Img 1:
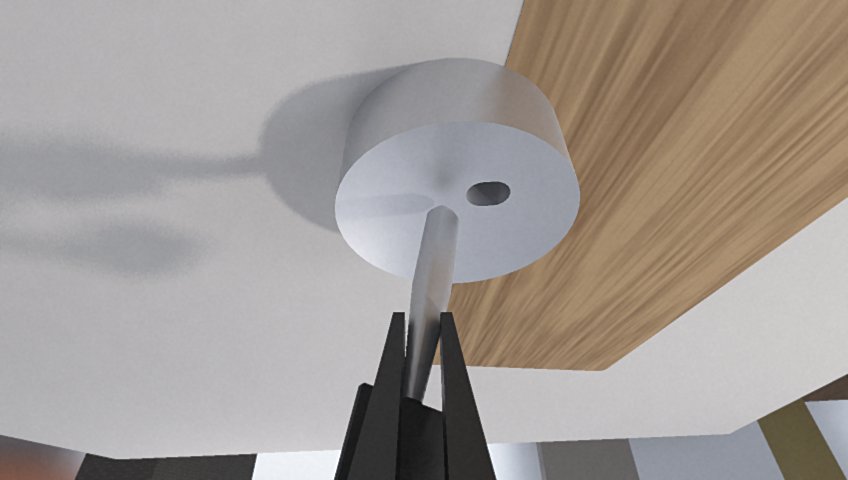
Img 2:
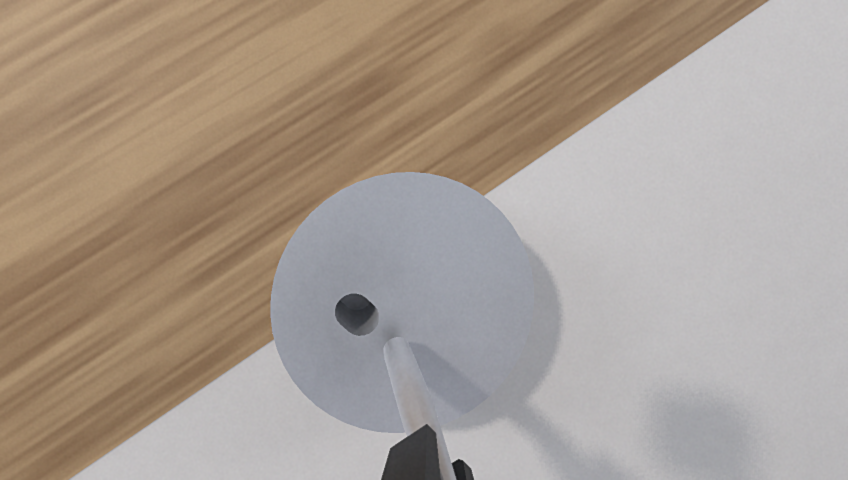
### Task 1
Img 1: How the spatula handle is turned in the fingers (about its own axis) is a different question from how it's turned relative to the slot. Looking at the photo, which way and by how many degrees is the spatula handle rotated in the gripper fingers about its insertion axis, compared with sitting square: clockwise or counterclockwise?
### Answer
clockwise, 31°
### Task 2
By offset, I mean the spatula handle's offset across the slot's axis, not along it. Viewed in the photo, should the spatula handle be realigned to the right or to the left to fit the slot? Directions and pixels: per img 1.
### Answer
Right
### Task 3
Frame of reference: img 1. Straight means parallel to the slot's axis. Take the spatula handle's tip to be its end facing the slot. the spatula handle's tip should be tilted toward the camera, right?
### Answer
yes
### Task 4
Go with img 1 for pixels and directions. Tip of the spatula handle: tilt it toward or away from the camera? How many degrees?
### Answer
Toward, 6°
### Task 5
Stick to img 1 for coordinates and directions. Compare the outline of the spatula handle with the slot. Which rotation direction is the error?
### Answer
Clockwise
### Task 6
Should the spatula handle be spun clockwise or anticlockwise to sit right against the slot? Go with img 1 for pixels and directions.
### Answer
anticlockwise
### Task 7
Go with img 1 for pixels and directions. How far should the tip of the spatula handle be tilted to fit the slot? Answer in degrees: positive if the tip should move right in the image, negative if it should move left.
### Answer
-8°
